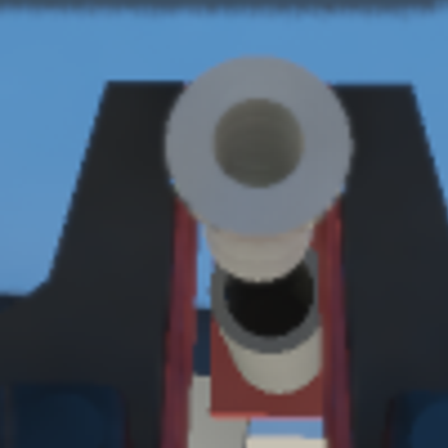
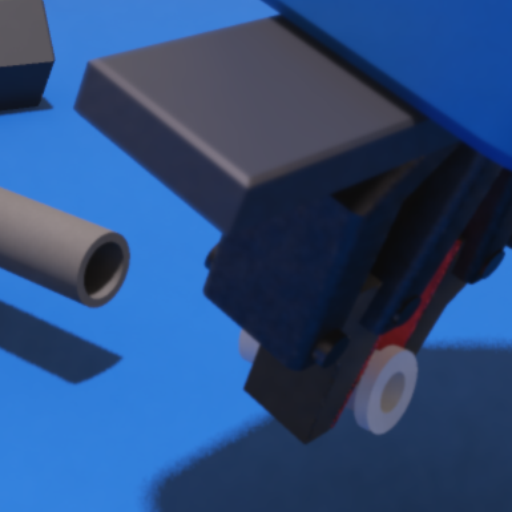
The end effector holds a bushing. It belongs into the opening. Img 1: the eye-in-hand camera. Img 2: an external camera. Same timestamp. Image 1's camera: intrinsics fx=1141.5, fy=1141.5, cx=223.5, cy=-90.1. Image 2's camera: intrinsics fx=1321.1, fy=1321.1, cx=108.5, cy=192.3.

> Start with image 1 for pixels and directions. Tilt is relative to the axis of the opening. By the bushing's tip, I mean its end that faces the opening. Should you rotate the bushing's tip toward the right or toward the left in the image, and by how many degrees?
Toward the right, 2°
